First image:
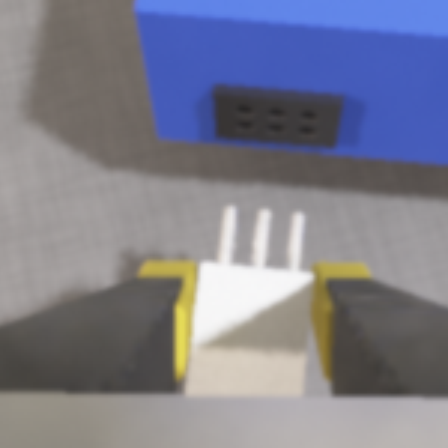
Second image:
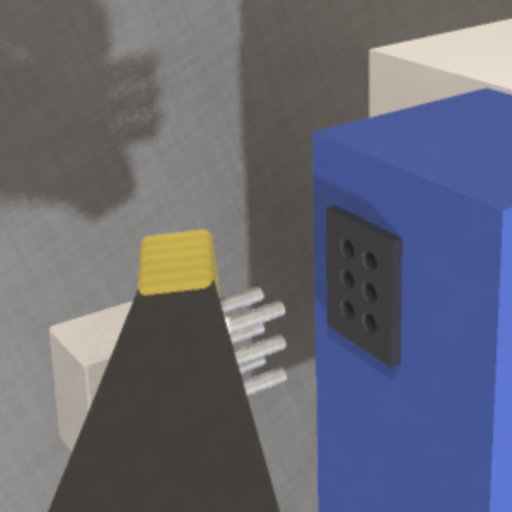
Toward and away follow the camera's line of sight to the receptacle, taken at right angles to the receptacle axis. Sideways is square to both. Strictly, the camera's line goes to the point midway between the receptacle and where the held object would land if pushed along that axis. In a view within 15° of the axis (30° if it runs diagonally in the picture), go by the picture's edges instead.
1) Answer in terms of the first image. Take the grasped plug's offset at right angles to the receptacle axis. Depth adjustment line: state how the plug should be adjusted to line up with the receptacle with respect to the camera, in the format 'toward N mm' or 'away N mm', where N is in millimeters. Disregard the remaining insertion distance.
away 4 mm

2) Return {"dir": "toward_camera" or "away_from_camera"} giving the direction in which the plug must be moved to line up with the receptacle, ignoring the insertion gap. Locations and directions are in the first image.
{"dir": "away_from_camera"}
